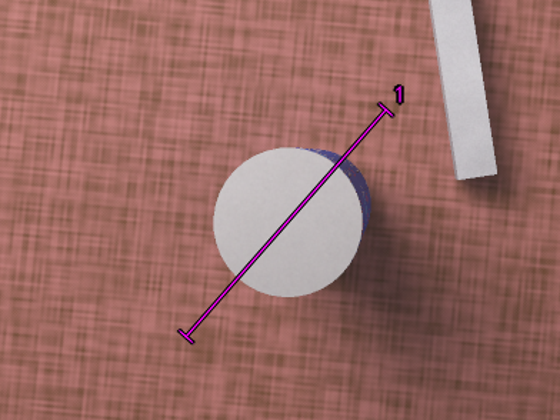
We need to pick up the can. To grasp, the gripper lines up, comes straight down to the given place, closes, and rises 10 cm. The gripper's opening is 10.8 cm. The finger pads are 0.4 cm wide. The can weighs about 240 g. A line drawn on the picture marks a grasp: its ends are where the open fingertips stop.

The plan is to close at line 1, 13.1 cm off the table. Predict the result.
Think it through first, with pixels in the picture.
Open fingertips: (186, 336) and (385, 109)
Way in: clear.
The fingers overlap it by 0.3 cm from their tips.
Width at the pads: 5.2 cm
Once gripped, the pads press on it head-on.
Weight: about 240 g
Center of mass: (304, 211), 0.3 cm horizontally from the middle of where it's gripped
The pads can hold that.
Answer: It's held firmly, and lifts cleanly.
